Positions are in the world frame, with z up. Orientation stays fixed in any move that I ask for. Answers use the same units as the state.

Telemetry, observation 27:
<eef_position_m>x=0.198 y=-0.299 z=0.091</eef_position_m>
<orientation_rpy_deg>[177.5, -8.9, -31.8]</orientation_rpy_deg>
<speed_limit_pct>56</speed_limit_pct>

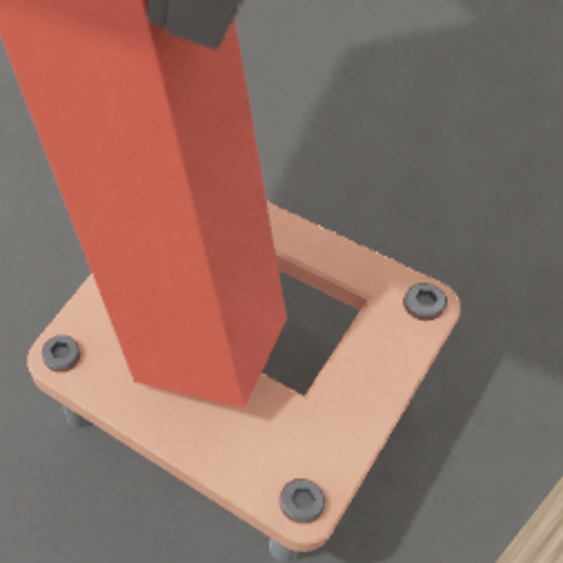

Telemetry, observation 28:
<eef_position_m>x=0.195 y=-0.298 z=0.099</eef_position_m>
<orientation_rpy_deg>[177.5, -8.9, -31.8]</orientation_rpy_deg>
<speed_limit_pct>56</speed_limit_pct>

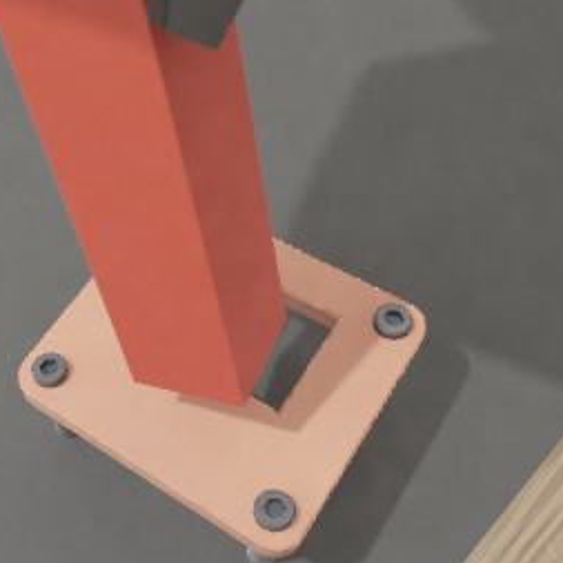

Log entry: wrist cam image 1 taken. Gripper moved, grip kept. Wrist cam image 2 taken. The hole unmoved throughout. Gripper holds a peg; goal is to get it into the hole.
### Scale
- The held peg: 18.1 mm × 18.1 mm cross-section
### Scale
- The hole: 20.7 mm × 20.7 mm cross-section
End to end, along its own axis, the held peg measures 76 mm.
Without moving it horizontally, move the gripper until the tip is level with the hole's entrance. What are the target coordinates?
x=0.195 y=-0.298 z=0.087
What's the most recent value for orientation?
[177.5, -8.9, -31.8]
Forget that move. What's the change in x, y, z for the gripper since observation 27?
x=-0.003 y=0.001 z=0.008
